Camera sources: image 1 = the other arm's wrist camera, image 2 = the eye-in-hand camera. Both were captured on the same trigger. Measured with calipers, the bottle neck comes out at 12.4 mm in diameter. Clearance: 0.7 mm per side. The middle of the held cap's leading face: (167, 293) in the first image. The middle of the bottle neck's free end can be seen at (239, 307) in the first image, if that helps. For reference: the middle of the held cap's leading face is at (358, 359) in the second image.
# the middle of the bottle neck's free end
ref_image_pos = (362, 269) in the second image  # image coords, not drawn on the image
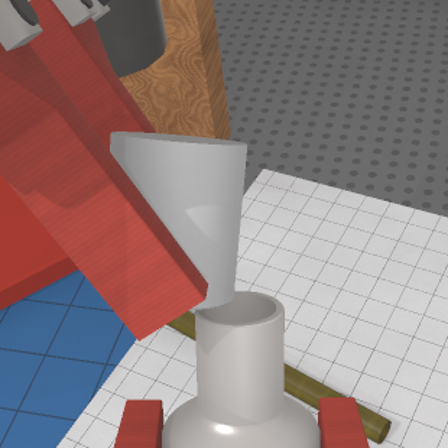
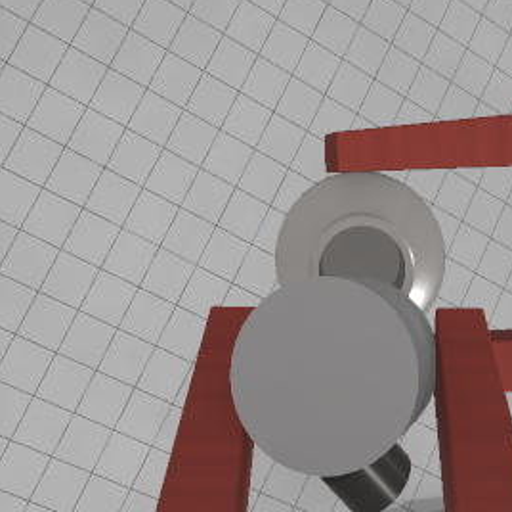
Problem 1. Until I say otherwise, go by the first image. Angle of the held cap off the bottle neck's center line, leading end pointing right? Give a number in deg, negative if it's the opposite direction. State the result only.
-6
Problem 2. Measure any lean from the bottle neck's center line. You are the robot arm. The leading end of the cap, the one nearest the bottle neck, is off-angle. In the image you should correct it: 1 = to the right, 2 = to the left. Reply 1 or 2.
1
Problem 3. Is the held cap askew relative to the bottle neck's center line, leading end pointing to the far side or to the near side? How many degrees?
9° to the near side
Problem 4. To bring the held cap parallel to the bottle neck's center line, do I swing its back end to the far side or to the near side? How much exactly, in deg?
9° to the near side
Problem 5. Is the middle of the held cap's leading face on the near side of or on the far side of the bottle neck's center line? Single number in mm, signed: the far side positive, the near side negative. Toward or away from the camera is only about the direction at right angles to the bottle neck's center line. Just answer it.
1
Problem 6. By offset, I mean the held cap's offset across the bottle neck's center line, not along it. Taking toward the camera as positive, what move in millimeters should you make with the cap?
1 mm
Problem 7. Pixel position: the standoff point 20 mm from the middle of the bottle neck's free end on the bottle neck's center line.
(238, 167)
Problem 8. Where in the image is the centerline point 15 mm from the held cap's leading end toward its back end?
(175, 186)
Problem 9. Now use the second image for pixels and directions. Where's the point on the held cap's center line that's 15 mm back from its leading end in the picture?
(335, 369)
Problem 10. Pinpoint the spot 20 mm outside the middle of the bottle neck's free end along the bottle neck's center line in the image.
(364, 286)
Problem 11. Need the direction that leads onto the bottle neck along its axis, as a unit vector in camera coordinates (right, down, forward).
[0.01, 0.11, 0.99]
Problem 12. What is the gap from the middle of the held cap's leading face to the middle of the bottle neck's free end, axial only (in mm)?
2
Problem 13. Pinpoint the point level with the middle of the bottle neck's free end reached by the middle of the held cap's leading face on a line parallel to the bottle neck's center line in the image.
(358, 357)
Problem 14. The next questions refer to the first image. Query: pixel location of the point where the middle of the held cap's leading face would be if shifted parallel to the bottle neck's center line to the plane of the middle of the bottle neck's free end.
(168, 305)
